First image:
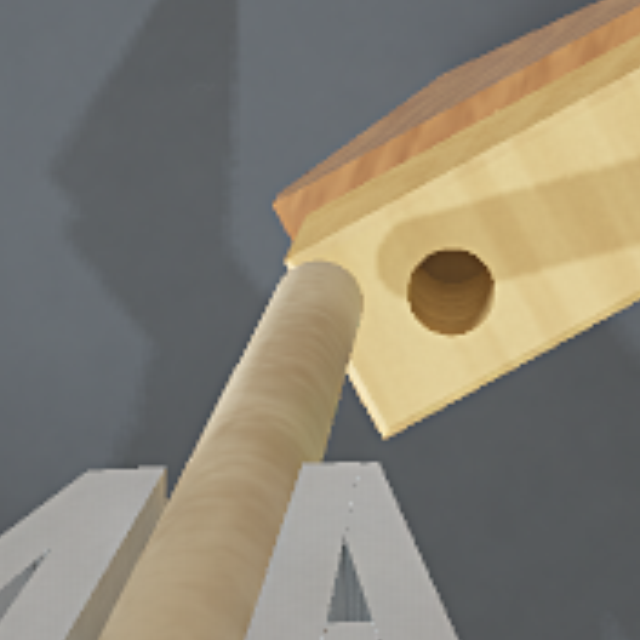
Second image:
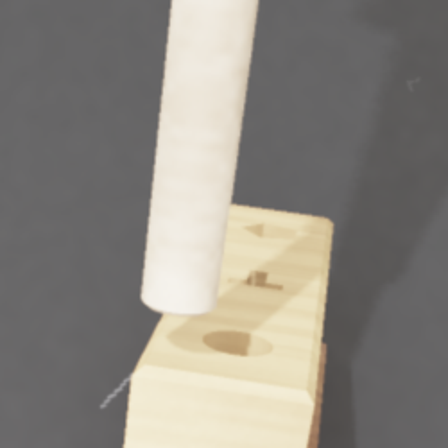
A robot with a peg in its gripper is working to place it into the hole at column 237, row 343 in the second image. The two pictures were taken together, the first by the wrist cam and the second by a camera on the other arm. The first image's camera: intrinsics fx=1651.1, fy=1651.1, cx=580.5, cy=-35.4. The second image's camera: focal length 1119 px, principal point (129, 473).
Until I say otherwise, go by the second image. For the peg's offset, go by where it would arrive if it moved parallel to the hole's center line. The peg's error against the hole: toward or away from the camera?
Toward

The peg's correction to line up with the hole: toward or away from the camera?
Away

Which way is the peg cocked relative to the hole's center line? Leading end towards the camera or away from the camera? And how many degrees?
0°

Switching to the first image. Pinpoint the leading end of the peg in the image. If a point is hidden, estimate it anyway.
(319, 303)

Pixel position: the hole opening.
(451, 292)

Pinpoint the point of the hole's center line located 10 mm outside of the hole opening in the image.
(450, 319)

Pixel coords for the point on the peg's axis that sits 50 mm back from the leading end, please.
(240, 505)

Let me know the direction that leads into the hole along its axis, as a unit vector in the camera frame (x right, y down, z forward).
[-0.07, -0.04, 1.00]

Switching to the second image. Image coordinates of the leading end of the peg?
(178, 305)

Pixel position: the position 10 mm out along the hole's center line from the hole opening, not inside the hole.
(250, 261)

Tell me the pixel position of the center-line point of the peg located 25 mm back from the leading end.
(207, 62)

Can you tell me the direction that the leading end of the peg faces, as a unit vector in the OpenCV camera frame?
[-0.09, 0.88, 0.46]

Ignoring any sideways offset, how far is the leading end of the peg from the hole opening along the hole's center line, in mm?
7 mm

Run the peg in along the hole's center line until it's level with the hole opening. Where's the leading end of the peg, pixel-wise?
(171, 364)

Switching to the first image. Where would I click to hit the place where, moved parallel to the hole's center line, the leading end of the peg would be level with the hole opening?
(325, 285)
